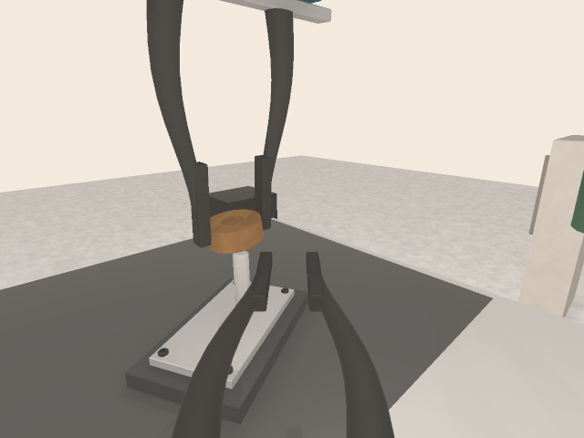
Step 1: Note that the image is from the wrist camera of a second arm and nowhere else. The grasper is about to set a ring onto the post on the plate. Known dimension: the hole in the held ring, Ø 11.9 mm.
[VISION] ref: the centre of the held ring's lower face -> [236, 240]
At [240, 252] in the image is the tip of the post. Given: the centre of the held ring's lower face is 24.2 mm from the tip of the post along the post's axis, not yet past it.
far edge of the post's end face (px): [240, 250]
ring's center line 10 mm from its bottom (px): [233, 223]
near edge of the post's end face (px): [240, 254]
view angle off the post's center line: 67°
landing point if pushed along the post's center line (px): [238, 280]
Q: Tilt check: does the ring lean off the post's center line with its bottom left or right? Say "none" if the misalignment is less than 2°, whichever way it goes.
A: right
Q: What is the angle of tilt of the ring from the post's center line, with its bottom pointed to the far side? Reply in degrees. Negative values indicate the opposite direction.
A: +5
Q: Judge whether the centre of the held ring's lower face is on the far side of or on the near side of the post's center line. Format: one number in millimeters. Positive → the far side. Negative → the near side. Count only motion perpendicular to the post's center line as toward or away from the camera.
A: -38.7
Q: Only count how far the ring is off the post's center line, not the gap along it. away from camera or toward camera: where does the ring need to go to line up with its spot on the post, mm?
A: away from camera, 38.7 mm
